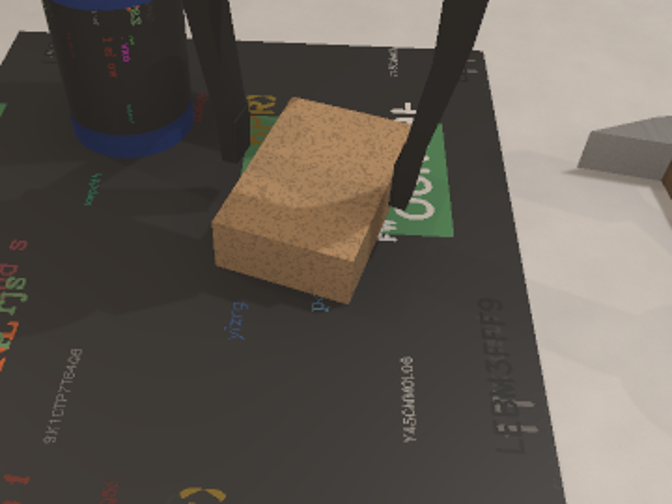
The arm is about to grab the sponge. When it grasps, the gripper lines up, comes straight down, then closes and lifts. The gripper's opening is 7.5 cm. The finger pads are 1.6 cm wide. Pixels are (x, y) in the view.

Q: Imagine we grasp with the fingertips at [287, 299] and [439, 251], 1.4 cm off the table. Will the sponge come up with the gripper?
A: No
